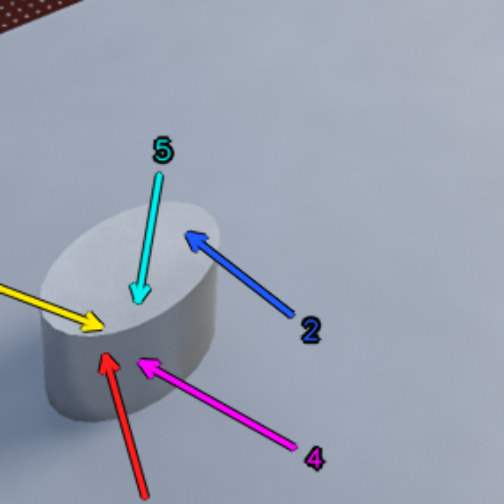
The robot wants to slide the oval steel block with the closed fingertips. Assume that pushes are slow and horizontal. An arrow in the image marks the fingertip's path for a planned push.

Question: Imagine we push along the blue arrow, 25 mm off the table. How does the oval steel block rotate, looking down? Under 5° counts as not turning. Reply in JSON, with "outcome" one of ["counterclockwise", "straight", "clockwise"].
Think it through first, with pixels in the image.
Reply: The push goes from (291, 314) to (189, 235).
In the image, it goes mostly left.
The center of mass is at (131, 310). Projected to the push's height, it's at (131, 294).
The push's line passes above the center of mass.
Pushing left, above the center of mass, turns it counterclockwise.
Answer: {"outcome": "counterclockwise"}
